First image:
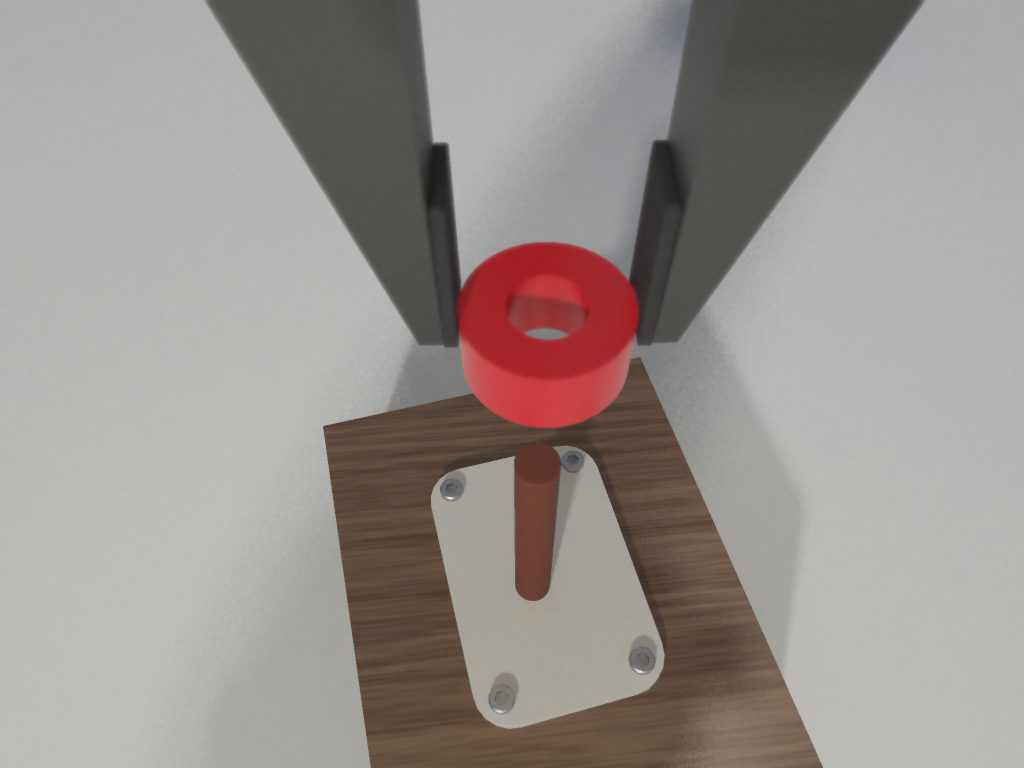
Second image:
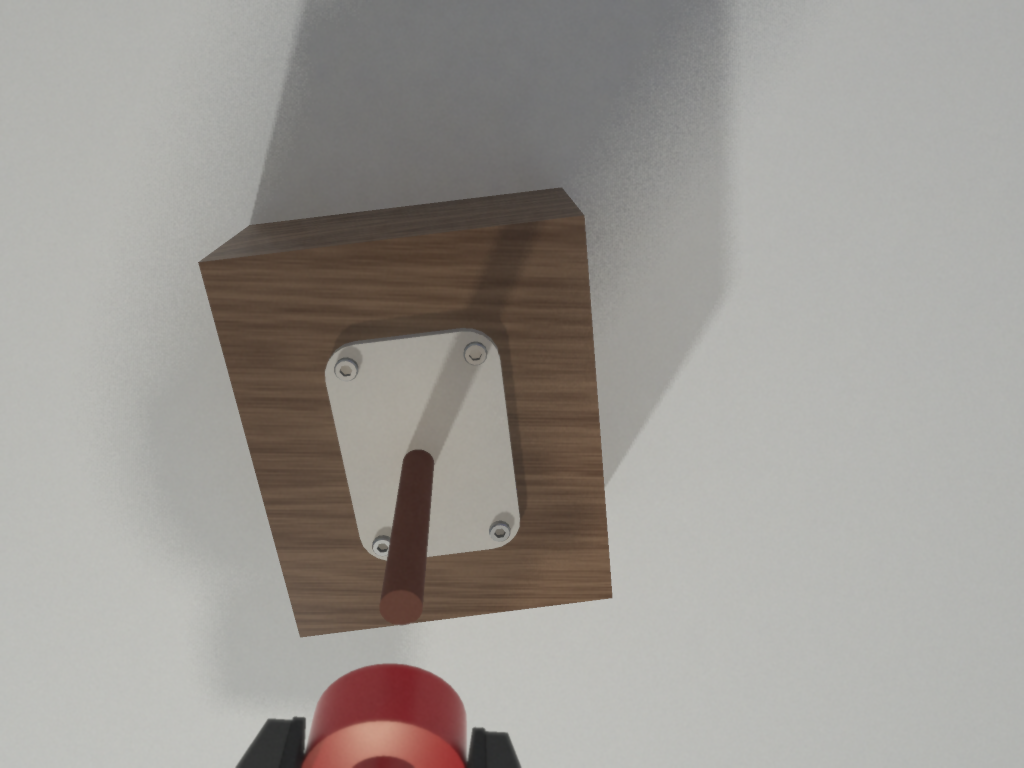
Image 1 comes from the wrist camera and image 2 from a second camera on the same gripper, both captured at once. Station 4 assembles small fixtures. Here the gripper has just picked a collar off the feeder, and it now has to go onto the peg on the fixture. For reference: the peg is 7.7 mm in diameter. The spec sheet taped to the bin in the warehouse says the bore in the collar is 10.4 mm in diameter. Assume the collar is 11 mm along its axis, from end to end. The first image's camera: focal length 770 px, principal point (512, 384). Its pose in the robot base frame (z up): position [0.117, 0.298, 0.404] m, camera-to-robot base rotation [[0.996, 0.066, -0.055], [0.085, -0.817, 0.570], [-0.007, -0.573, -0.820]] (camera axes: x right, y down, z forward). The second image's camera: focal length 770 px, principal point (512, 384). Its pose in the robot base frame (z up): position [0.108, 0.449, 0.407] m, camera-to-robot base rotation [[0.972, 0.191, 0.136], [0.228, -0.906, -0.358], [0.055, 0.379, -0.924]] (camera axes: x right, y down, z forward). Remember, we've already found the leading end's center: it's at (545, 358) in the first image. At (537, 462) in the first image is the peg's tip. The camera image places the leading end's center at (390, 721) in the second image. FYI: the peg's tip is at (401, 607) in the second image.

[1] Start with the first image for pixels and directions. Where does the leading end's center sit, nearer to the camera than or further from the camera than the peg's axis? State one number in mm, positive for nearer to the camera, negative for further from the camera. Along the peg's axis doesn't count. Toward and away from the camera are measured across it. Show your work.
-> The first image: leading end at (545, 358), peg at (537, 462)
The second image: leading end at (390, 721), peg at (401, 607)
Let g be the gap along the axis, d the offset away from the first image's camera, and s the offset to the right in the first image
s ≈ 0.5 mm
In the first image it looks 14.0 mm out along the axis: 0.49 g + 0.87 d = 14.0
In the second image it looks 16.0 mm out along the axis: 0.62 g - 0.78 d + 0.04 s = 16.0
Solving: g = 26.9 mm, d = 0.9 mm
Answer: -0.9

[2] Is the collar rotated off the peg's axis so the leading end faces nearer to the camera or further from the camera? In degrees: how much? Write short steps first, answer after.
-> Leading end at (545, 358)
10 mm back along its center line: (547, 310)
If it were straight, that would be at (547, 310)
The difference has a component of 0.0 px nearer to the camera
At about 6.17 px/mm, that's 0.0 / 6.17 = 0.0 mm
Its back end leans asin(0.0 / 10) = 0° that way
Answer: 0°
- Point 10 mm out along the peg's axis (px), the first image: (538, 430)
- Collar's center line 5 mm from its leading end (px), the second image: (387, 749)
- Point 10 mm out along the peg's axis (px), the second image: (396, 646)
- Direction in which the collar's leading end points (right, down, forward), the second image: [-0.05, -0.38, 0.92]
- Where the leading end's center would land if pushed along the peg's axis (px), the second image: (404, 603)
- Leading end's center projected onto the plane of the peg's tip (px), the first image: (540, 457)
